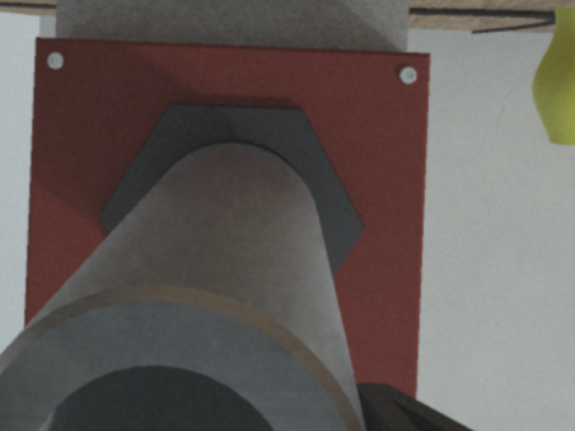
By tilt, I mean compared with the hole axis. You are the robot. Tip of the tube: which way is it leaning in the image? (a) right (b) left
a
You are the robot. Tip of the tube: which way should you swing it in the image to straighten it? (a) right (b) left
b
